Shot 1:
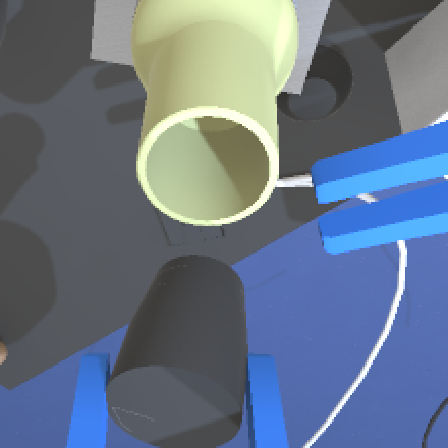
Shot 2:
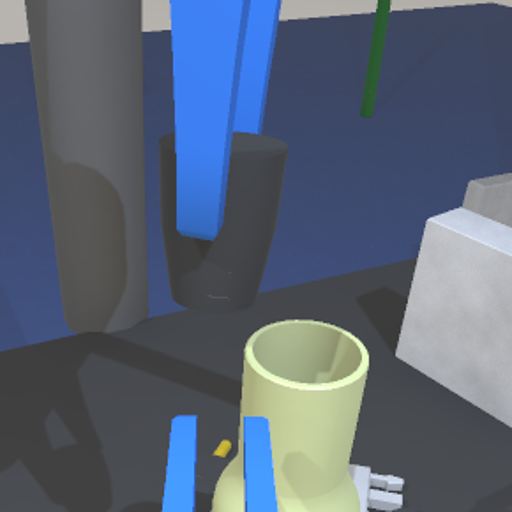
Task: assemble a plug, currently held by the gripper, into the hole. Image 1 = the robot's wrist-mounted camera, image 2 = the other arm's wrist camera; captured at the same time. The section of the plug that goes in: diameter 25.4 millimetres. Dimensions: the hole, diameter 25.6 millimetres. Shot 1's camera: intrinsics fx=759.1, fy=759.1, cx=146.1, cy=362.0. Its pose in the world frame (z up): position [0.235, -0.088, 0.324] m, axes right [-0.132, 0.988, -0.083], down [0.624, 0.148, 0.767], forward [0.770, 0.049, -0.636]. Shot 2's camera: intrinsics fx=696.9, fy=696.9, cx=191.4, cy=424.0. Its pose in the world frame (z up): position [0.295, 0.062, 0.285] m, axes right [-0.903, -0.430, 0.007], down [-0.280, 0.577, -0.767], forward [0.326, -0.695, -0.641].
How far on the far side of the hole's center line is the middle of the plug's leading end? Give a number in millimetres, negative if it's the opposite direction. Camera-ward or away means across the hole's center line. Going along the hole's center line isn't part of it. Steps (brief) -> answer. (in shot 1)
Shot 1: leading end at (199, 289), hole at (207, 171)
Shot 2: leading end at (213, 295), hole at (306, 351)
Let g be the gap along the axis, d the offset away from shot 1's camera, and s the offset to the right in shot 1
s ≈ -0.3 mm
In shot 1 it looks 25.1 mm out along the axis: 0.59 g + 0.81 d = 25.1
In shot 2 it looks 10.5 mm out along the axis: 0.84 g + 0.05 d - 0.55 s = 10.5
Solving: g = 10.9 mm, d = 23.0 mm
=> 23.0
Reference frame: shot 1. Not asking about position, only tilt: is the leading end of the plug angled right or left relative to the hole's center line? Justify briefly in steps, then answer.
Leading end at (199, 289)
30 mm back along its center line: (175, 396)
If it were straight, that would be at (193, 398)
The difference has a component of 17.7 px left
At about 5.15 px/mm, that's 17.7 / 5.15 = 3.4 mm
Its rear end leans asin(3.4 / 30) = 7° that way, so its leading end points right
=> Right
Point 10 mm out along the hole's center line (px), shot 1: (205, 202)
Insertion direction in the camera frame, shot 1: [0.08, -0.77, 0.64]
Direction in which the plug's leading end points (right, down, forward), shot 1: [0.20, -0.75, 0.63]
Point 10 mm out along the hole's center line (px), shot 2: (311, 314)
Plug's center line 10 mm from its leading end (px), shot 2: (216, 253)
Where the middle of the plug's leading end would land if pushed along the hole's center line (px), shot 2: (212, 334)
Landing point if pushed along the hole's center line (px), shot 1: (201, 255)
